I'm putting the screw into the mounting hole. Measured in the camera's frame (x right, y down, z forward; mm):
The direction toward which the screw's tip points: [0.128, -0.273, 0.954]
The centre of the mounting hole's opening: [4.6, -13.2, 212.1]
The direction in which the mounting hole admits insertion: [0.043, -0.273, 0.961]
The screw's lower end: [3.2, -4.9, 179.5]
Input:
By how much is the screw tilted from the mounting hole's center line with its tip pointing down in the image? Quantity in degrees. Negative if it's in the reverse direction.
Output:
0
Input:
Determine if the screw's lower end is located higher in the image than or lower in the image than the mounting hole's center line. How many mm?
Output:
1 mm higher
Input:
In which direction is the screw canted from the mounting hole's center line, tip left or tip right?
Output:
right
